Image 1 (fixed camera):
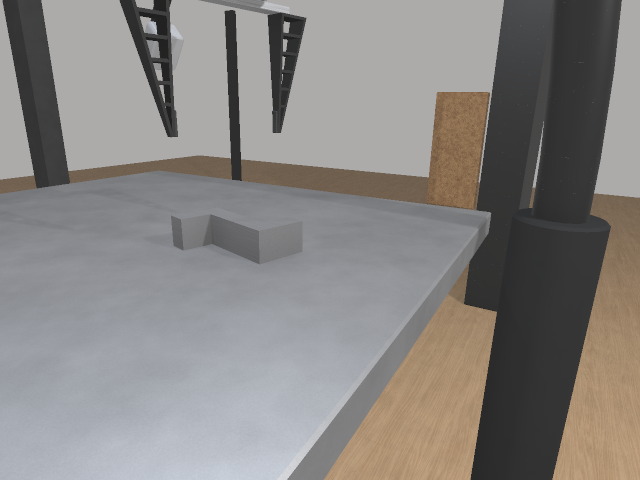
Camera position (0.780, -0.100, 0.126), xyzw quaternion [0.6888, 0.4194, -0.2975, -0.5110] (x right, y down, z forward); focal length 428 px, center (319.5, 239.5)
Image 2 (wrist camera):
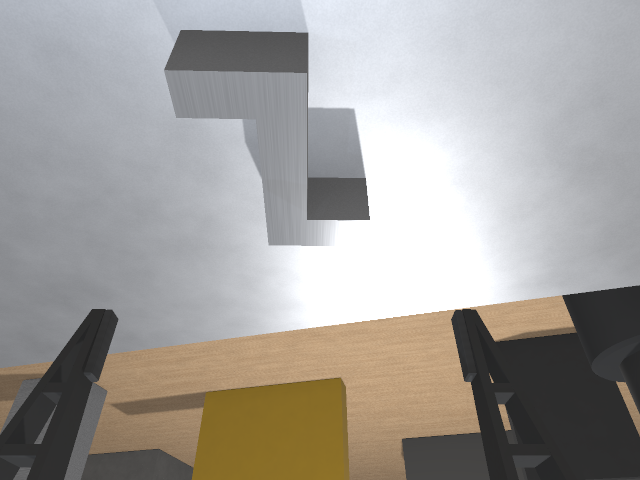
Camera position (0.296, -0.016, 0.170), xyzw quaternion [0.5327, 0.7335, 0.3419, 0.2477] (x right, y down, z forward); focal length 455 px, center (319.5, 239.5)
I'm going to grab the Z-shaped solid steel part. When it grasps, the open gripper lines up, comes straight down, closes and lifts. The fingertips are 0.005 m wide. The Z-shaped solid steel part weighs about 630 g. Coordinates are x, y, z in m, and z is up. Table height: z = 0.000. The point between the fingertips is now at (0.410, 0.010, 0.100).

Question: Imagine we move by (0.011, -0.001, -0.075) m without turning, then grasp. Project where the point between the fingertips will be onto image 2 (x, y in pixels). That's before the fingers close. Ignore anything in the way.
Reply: (285, 170)

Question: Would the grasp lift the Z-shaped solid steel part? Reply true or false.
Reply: true
